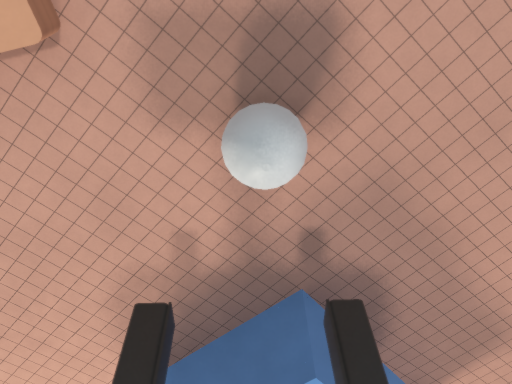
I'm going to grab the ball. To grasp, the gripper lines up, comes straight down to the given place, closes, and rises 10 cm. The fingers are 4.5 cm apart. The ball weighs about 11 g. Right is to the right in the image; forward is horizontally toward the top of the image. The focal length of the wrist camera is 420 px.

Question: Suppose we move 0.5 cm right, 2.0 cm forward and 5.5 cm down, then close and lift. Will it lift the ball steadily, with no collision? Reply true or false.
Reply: true

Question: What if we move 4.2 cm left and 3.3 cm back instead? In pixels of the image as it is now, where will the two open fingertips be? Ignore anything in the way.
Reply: (58, 382) and (192, 379)

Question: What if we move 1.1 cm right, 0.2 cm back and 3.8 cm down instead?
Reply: (217, 237) and (336, 235)
